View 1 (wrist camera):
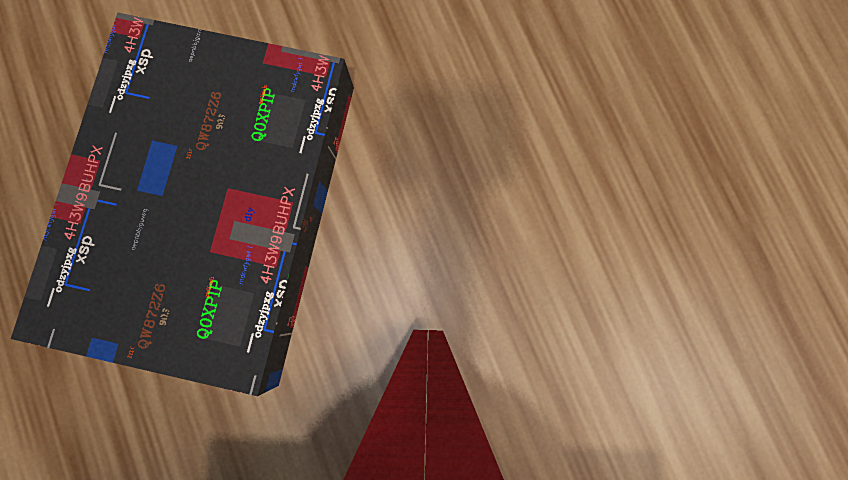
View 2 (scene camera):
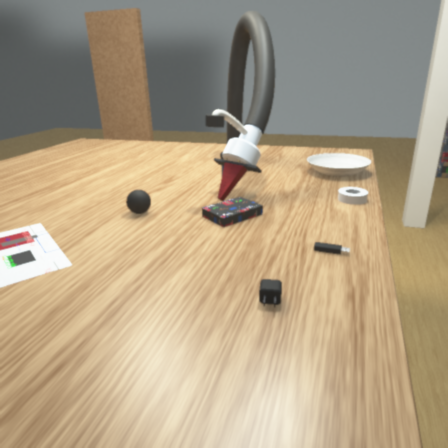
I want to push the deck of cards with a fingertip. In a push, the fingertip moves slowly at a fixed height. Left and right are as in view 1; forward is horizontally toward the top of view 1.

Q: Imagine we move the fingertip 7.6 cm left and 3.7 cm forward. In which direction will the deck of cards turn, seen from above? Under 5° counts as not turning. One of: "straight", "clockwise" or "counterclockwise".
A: clockwise
